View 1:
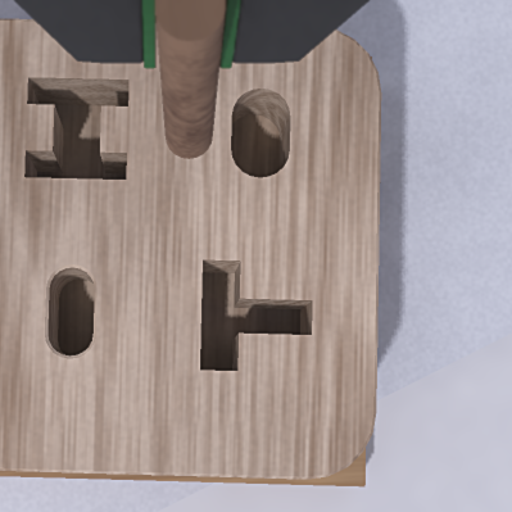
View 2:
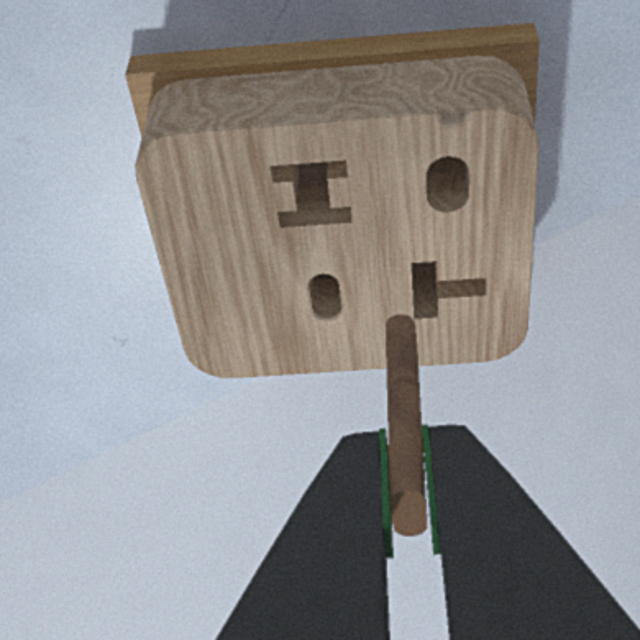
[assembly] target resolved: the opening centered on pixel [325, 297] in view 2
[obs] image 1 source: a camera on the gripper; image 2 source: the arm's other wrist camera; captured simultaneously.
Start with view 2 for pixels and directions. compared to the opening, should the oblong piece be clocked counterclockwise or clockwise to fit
clockwise

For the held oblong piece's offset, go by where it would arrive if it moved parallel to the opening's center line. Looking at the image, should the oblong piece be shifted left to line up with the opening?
Yes

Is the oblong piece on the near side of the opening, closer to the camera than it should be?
Yes
